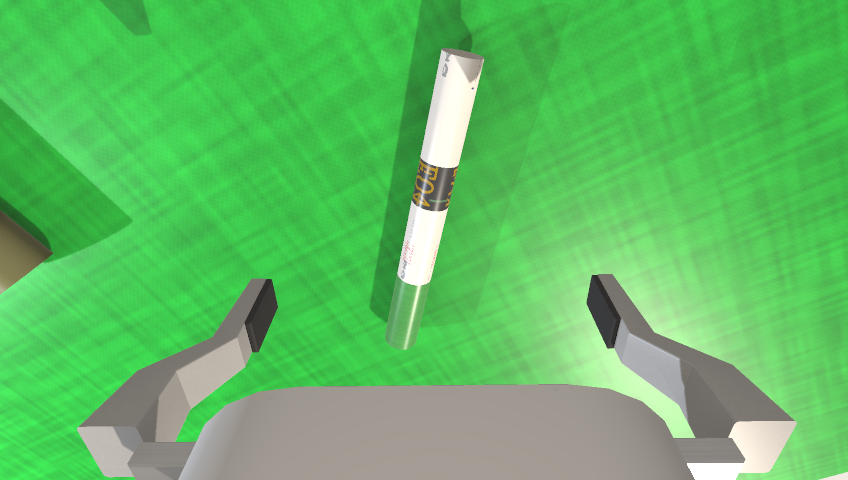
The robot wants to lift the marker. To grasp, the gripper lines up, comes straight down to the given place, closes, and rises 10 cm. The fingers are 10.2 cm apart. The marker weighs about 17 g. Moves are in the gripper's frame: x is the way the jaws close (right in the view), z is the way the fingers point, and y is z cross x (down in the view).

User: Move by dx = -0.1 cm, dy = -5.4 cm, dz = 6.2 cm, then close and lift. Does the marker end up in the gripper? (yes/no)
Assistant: yes

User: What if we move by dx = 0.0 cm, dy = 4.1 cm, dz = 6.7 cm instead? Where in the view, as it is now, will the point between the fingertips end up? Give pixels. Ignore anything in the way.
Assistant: (431, 277)

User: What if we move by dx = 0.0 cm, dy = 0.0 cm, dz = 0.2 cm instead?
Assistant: (431, 287)

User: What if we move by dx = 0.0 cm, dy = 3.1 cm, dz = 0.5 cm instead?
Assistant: (432, 350)

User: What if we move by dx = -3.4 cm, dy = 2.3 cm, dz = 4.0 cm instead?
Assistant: (350, 279)
